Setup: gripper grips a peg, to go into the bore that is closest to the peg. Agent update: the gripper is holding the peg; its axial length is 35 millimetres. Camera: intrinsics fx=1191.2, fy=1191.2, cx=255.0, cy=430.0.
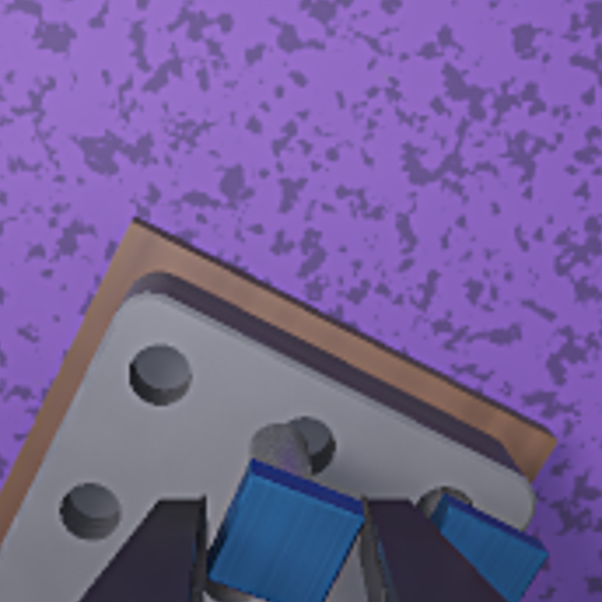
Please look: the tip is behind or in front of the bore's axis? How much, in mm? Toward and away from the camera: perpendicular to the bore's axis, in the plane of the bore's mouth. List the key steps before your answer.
Tip at [278, 448], bore at [304, 446]
Gap along the axis ≈ 1.7 mm
Pushed straight in, it lands at [278, 444]
Its miss has a component of 5.3 px toward the viewer
Scale that way ≈ 6.02 px/mm
Offset = 5.3 / 6.02 = 0.9 mm
=> In front, 0.9 mm
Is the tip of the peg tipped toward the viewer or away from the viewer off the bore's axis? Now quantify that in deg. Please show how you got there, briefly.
Tip at [278, 448]
30 mm back along its center line: [283, 532]
If it were straight, that would be at [283, 515]
The difference has a component of 16.7 px away from the viewer
At about 7.02 px/mm, that's 16.7 / 7.02 = 2.4 mm
Its rear end leans asin(2.4 / 30) = 5° that way, so its tip points toward the viewer
=> Toward, 5 degrees
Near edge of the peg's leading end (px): [275, 428]
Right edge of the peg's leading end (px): [299, 445]
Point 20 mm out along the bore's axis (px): [311, 488]
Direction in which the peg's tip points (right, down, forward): [-0.01, -0.36, 0.93]
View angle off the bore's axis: 18 degrees
